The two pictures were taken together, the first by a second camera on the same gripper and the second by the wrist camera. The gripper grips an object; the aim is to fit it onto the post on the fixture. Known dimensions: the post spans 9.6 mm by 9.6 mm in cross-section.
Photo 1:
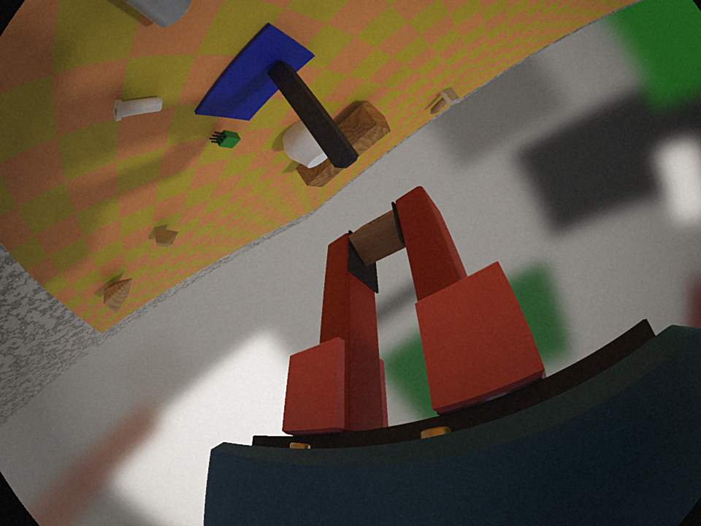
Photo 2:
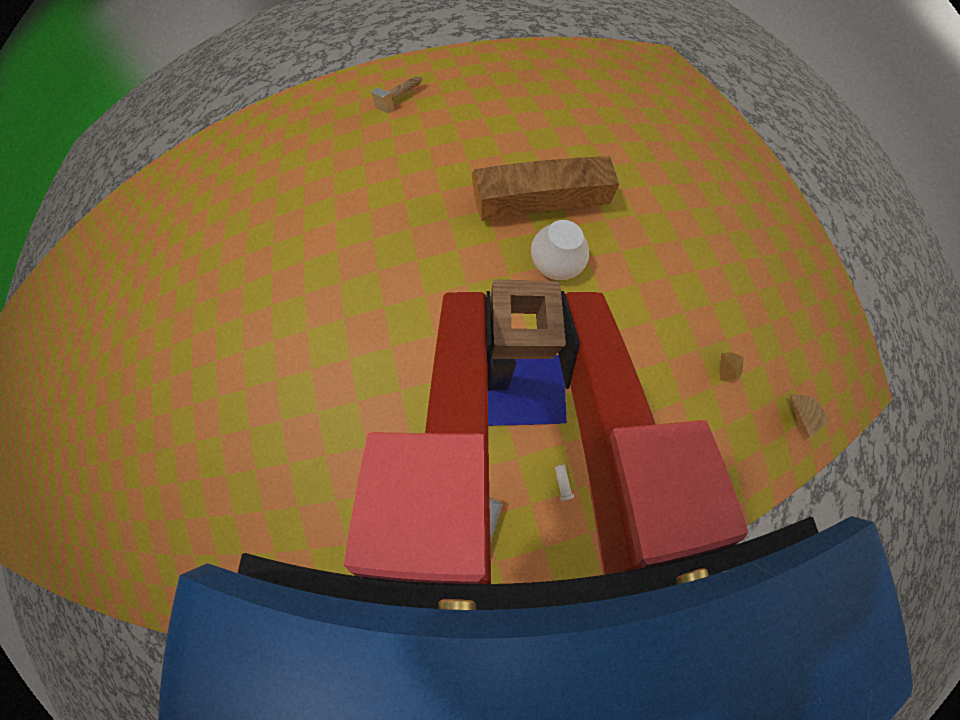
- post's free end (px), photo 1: [349, 164]
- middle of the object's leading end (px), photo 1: [375, 220]
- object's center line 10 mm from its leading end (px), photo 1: [386, 239]
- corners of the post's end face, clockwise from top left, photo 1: [342, 168], [352, 160], [356, 160], [346, 168]
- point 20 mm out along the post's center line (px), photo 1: [375, 202]
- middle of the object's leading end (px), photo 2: [521, 328]
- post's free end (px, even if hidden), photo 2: [504, 351]
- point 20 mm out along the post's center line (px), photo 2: [507, 335]
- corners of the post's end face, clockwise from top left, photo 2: [497, 344], [511, 344], [511, 357], [497, 357]
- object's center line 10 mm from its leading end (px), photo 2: [526, 317]
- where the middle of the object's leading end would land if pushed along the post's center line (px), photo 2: [515, 350]
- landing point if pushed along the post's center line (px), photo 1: [341, 170]
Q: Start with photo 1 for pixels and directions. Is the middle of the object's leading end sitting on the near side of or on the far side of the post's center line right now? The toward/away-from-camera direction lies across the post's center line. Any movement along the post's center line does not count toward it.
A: far side
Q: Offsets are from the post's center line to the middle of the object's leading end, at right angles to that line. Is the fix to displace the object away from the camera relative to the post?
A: No
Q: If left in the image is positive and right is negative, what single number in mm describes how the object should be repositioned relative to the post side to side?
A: -4.3 mm
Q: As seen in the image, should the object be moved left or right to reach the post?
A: Right
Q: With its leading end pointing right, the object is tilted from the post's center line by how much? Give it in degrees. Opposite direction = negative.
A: 4
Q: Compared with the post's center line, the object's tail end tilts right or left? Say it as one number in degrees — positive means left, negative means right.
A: 4
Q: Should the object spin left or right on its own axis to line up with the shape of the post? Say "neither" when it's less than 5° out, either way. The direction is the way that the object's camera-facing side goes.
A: neither
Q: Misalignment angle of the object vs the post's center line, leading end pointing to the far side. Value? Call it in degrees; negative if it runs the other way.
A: -1
